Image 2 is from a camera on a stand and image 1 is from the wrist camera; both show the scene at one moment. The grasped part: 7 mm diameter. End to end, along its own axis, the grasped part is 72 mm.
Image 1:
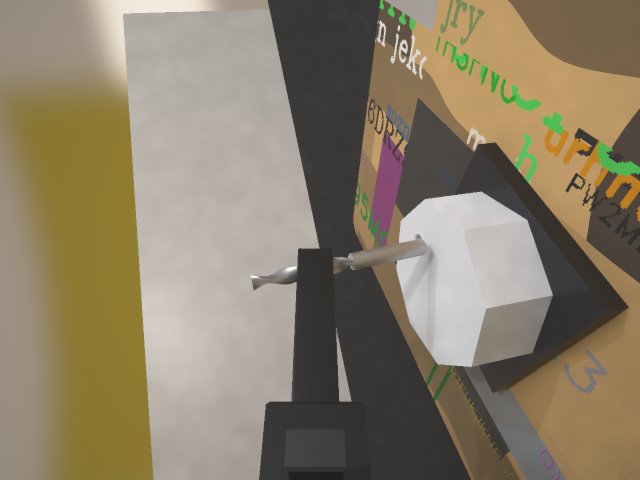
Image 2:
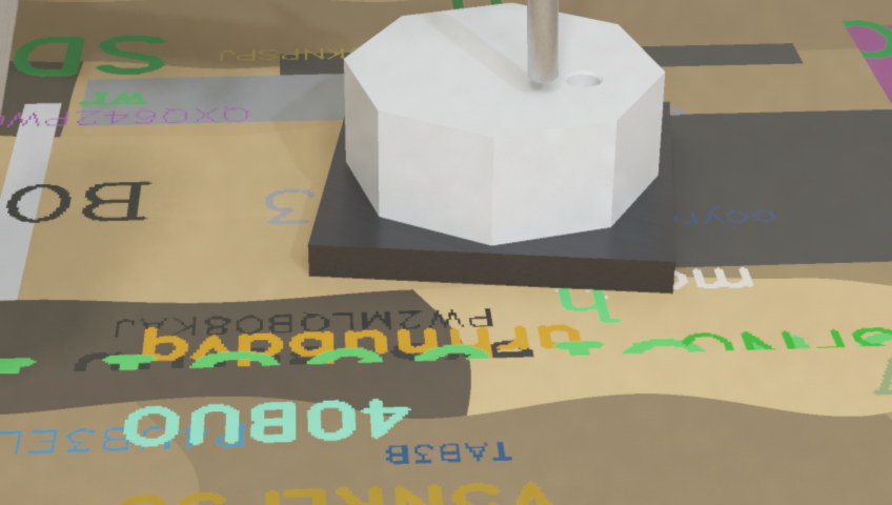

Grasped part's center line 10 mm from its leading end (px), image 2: (542, 37)
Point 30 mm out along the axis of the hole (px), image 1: (356, 253)
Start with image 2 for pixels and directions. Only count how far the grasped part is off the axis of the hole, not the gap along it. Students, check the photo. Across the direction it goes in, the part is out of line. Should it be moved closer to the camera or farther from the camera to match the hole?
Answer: Farther
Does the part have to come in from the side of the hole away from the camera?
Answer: No
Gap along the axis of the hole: 0.005 m
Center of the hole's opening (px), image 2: (583, 78)
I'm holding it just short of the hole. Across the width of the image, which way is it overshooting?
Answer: To the left.
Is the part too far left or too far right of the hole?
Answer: left
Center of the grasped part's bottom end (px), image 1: (423, 246)
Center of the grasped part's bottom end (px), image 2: (543, 78)
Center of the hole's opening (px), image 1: (418, 243)
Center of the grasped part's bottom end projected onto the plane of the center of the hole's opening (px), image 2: (542, 96)
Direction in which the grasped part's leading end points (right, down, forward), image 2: [0.03, 0.88, 0.47]
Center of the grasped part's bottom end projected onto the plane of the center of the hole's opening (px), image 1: (433, 244)
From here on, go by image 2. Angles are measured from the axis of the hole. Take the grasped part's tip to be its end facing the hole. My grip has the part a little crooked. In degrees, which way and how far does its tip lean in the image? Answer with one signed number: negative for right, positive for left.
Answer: -2°
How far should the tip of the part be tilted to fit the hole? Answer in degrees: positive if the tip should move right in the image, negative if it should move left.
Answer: -2°
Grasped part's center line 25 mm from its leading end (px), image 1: (367, 258)
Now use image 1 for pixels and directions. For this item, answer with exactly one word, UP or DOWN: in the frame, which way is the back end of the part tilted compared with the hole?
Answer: DOWN
